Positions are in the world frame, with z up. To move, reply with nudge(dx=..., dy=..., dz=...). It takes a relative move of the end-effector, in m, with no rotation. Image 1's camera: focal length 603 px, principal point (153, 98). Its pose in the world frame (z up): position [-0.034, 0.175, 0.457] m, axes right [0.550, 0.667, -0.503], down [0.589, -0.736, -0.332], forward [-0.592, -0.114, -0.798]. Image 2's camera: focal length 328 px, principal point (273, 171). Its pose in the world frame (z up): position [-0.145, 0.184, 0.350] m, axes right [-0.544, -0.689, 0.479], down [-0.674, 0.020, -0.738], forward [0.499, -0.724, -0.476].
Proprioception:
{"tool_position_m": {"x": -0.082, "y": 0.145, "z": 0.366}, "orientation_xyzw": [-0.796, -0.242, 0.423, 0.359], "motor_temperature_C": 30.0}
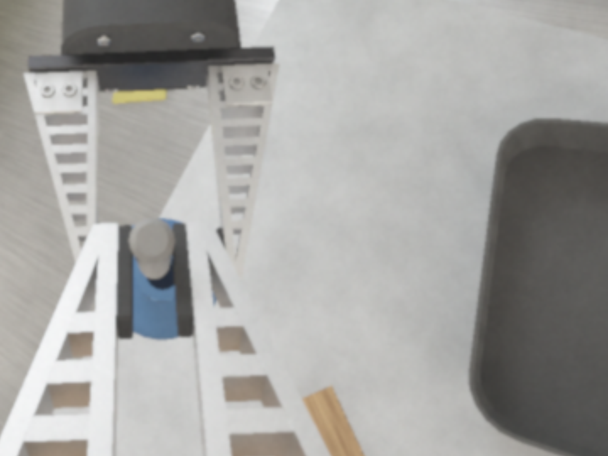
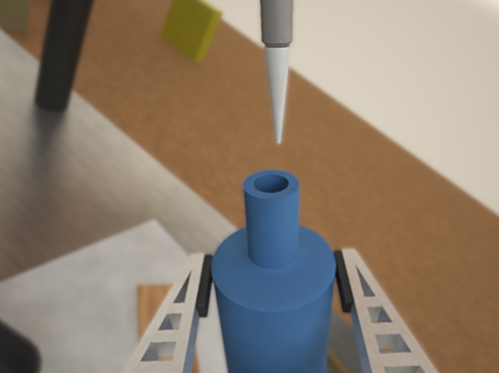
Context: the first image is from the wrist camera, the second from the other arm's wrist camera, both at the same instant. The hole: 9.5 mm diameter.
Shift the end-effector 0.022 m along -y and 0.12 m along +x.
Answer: nudge(dx=0.120, dy=-0.022, dz=0.000)

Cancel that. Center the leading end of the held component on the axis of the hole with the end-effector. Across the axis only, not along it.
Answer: nudge(dx=0.001, dy=0.001, dz=-0.001)

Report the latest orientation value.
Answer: [-0.796, -0.242, 0.423, 0.359]
